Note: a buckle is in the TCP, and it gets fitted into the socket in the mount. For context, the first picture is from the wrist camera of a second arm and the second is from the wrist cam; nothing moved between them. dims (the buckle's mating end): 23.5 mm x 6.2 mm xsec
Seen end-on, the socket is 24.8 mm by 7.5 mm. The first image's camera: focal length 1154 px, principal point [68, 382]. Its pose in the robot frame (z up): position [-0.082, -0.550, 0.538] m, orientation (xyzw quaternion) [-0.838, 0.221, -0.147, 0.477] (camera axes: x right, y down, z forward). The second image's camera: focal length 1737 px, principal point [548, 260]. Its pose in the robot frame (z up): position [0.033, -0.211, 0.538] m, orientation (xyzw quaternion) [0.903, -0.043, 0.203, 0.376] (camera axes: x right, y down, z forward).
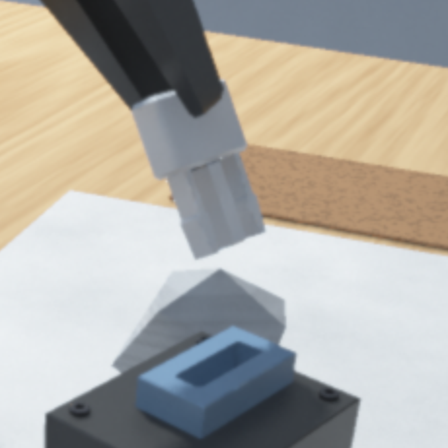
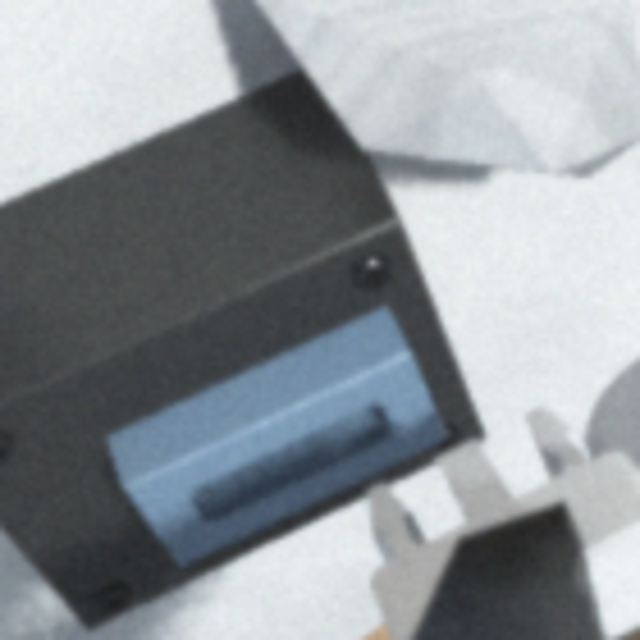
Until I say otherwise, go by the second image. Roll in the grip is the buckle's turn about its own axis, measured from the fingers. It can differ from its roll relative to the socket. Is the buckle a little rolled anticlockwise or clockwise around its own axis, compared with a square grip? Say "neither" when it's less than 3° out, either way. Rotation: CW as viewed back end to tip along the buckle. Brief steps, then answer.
Across its tip, its midline runs from [376, 515] to [554, 427]
Square in the fingers, that would run from [376, 515] to [554, 427]
So it's rolled about 0°
=> neither
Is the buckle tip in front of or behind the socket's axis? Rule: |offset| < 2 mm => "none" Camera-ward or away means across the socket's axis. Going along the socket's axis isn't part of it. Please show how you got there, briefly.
The second image: tip at [466, 471], socket at [293, 463]
The first image: tip at [231, 245], socket at [219, 363]
Let g be the gap along the axis, d the offset away from the second image's camera, and s the offset to the right in the second image
s ≈ 17.2 mm
In the second image it looks 8.0 mm out along the axis: 0.8 g + 0.61 d - 0.03 s = 8.0
In the first image it looks 27.7 mm out along the axis: 0.88 g - 0.27 d + 0.4 s = 27.7
Solving: g = 19.9 mm, d = -12.2 mm
=> In front
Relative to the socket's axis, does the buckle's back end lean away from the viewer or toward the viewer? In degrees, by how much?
Toward, 31°
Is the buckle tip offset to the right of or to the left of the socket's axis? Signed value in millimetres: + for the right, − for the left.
17.2
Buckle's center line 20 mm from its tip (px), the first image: [203, 164]
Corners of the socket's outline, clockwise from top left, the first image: [172, 376], [238, 340], [264, 351], [199, 388]
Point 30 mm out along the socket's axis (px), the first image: [233, 241]
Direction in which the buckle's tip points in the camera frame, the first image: [0.34, 0.93, 0.12]
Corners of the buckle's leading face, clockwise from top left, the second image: [365, 491], [544, 403], [565, 451], [388, 539]
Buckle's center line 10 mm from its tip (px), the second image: [487, 505]
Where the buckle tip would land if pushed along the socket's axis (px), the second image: [401, 341]
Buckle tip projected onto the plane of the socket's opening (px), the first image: [222, 322]
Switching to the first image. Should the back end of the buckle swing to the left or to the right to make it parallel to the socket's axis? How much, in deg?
Right, 25°
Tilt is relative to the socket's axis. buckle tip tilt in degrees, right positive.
25
